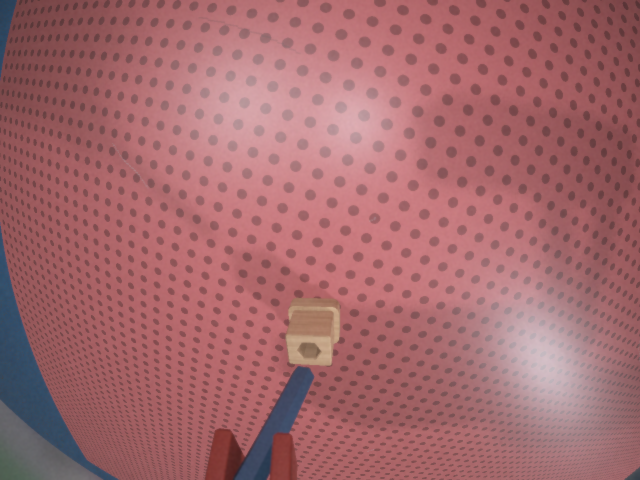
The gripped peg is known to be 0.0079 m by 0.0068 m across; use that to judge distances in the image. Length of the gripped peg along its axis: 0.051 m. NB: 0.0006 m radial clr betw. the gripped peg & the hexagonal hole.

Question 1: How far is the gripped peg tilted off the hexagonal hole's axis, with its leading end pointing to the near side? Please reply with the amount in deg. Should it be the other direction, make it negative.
-5
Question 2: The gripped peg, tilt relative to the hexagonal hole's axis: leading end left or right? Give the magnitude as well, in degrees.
9° right
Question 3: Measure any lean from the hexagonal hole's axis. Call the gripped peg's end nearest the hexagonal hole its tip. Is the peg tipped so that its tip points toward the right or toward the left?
Its tip points toward the right.
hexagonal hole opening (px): [308, 351]
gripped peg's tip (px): [303, 374]
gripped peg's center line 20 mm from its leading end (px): [284, 413]
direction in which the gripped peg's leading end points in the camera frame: [0.25, -0.27, 0.93]
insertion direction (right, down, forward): [0.11, -0.39, 0.91]
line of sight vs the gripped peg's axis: 43°
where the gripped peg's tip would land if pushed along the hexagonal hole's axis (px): [308, 351]
